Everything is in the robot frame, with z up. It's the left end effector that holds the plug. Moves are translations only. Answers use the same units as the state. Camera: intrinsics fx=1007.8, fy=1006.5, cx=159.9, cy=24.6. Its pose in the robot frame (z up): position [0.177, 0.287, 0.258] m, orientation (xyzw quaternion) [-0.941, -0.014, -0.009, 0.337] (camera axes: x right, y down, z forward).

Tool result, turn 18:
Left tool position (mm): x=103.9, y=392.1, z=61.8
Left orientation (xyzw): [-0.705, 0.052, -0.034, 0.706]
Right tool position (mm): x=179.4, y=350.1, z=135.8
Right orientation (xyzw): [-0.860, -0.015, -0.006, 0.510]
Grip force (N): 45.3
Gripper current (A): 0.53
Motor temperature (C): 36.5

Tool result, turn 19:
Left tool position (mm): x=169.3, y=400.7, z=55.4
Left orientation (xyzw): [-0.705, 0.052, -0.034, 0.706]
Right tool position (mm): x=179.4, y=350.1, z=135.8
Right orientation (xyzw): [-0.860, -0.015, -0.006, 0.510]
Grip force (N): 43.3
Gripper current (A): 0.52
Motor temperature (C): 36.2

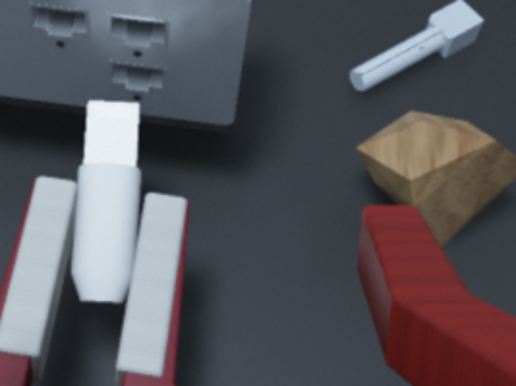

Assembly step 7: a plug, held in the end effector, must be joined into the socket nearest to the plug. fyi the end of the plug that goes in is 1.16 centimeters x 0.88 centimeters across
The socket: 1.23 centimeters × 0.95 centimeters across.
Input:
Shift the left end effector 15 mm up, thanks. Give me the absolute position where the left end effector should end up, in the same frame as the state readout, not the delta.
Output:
x=169.3, y=400.7, z=70.4
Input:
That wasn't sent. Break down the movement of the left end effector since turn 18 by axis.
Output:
x=65.4, y=8.6, z=-6.4
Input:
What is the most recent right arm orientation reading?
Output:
[-0.860, -0.015, -0.006, 0.510]
